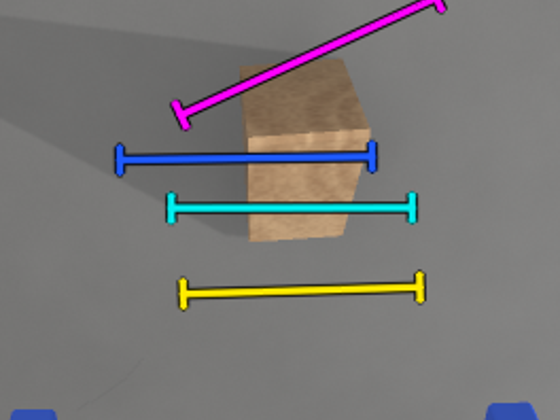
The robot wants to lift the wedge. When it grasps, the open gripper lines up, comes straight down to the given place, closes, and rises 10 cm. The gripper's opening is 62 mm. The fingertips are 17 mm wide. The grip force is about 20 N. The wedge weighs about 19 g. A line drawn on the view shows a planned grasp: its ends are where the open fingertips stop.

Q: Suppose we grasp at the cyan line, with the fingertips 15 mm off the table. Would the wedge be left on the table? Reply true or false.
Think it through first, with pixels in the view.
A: Open fingertips: (171, 208) and (412, 207)
Way in: clear.
The fingers overlap it by 10 mm from their tips.
Width at the pads: 26 mm
Once gripped, the pads press on it head-on.
Weight: about 19 g
Center of mass: (297, 152), 12 mm horizontally from the middle of where it's gripped
The pads can hold that.
Answer: false
